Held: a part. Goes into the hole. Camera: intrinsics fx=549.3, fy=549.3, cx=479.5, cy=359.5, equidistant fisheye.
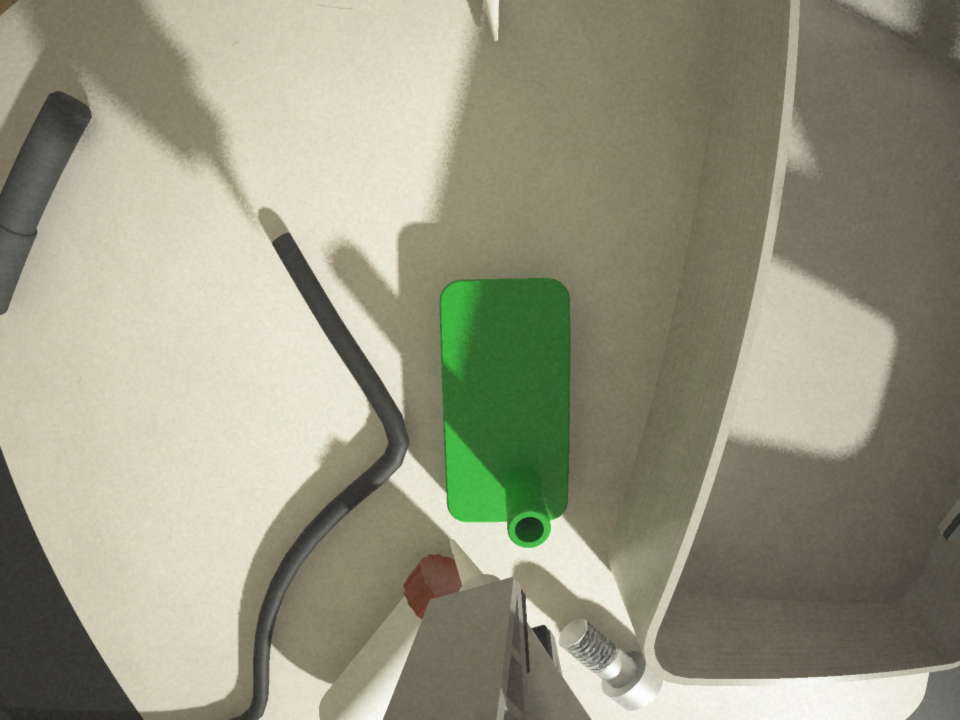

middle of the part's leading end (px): [452, 541]
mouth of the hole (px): [529, 529]
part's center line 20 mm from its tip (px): [483, 597]
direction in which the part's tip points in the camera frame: [-0.33, -0.26, 0.91]
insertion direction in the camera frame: [0.02, -0.15, 0.99]
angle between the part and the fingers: 22 degrees
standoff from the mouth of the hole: 6 mm
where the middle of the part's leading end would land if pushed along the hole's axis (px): [453, 529]
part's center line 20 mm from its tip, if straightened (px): [444, 590]
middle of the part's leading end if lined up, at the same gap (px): [531, 541]
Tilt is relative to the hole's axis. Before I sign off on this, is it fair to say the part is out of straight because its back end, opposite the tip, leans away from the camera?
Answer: Yes
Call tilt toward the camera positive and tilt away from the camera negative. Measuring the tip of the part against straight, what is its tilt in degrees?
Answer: +7°
